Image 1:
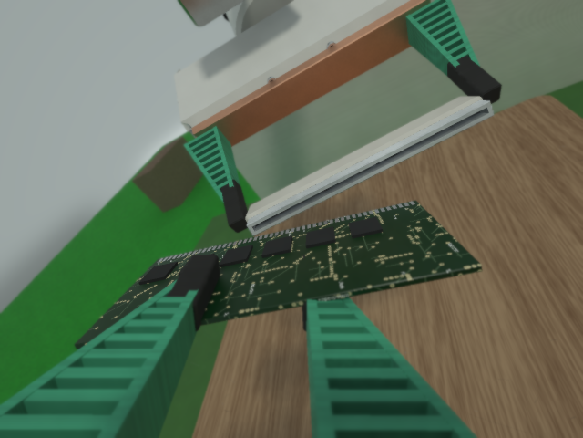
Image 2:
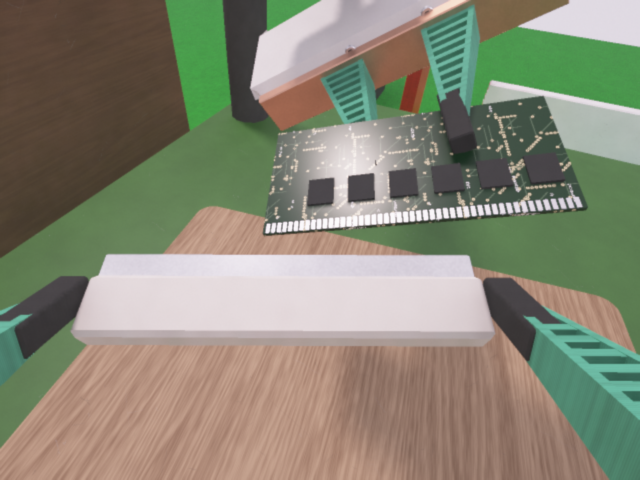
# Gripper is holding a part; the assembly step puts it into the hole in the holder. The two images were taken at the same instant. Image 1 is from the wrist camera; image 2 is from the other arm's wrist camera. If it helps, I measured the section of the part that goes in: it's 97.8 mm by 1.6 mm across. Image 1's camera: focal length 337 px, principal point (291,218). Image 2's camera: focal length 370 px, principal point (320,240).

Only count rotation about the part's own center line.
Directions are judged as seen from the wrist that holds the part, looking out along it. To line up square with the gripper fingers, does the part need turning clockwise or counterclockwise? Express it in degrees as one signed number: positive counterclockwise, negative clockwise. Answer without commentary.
-15
